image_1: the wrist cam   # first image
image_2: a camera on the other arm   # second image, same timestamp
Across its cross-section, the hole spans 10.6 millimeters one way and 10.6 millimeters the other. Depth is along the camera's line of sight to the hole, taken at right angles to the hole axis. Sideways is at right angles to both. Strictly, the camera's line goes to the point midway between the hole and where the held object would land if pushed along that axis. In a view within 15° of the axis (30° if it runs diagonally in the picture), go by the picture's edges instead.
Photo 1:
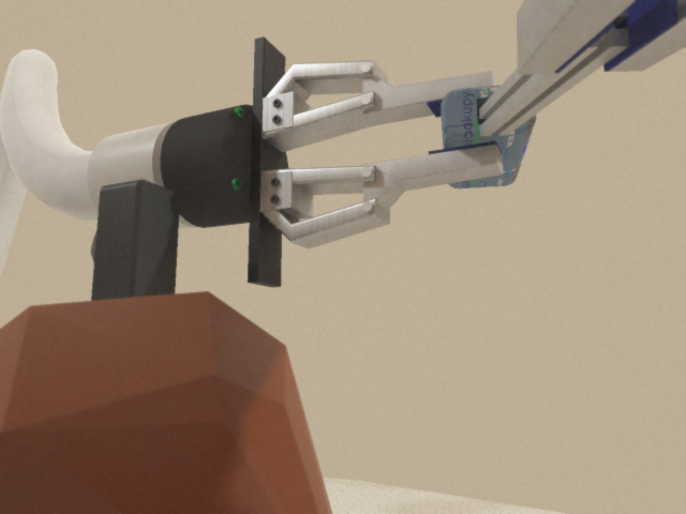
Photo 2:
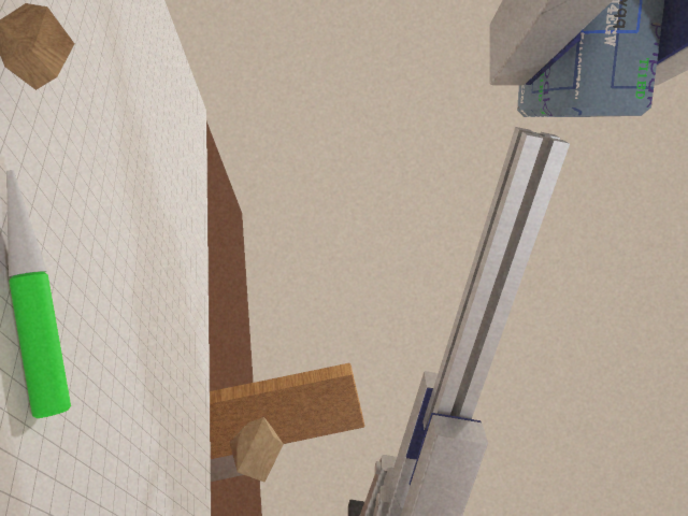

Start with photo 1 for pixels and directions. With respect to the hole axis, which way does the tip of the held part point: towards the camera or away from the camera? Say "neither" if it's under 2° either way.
Away
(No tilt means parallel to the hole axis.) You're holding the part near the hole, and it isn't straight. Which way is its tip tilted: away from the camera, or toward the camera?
away
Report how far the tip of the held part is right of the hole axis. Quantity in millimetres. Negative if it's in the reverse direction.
1
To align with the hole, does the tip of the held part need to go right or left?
Left
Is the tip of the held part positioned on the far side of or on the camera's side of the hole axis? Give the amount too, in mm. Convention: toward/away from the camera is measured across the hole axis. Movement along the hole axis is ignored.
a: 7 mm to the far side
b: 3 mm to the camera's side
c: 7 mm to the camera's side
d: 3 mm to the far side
c
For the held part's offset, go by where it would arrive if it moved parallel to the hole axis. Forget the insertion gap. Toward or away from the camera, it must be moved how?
Away from the camera
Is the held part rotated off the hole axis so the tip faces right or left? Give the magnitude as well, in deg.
Left, 12°
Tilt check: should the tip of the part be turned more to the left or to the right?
right
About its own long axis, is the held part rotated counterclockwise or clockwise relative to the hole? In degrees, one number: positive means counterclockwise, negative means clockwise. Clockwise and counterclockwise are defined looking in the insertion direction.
0
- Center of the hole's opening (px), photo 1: (491, 110)
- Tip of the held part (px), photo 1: (493, 122)
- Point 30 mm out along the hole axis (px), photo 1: (496, 71)
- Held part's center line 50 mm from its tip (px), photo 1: (538, 81)
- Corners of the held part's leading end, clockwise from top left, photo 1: (479, 109), (506, 108), (507, 135), (480, 136)
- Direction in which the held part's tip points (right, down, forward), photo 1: [0.02, -0.01, 1.00]
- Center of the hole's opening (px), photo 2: (572, 116)
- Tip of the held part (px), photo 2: (541, 134)
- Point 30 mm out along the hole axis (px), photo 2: (560, 243)
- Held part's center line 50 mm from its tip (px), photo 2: (480, 318)
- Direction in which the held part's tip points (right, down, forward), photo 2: [0.19, -0.90, -0.40]
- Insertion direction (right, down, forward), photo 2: [0.00, -0.97, -0.23]
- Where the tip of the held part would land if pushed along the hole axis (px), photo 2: (543, 116)
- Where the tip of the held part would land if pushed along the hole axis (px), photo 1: (492, 126)
